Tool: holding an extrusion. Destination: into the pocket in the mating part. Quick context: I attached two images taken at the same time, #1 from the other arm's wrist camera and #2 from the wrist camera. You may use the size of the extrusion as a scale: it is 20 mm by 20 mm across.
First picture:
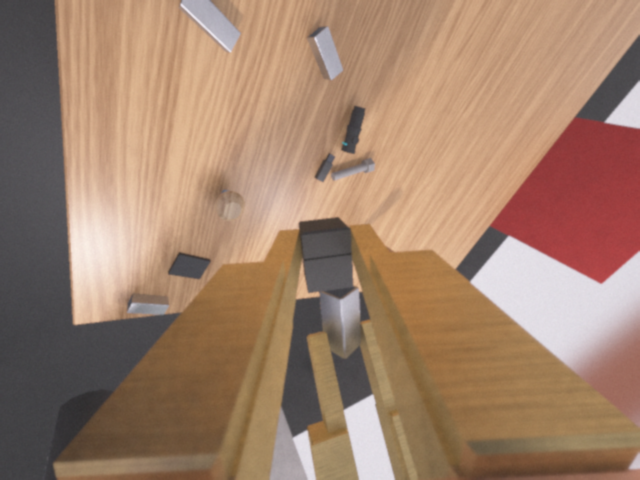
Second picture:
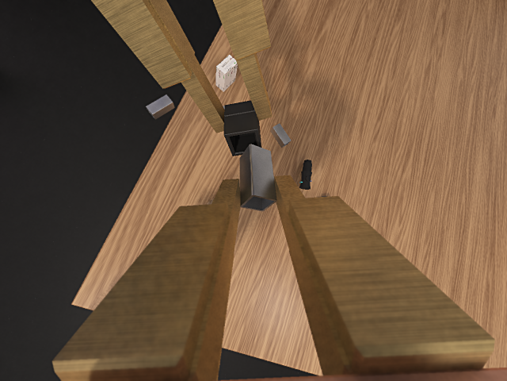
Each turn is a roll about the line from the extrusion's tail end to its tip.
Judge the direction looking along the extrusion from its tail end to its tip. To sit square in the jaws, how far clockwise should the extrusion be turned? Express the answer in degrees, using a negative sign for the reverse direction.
-32
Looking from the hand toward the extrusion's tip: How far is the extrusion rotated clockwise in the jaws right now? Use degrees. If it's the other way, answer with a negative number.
32
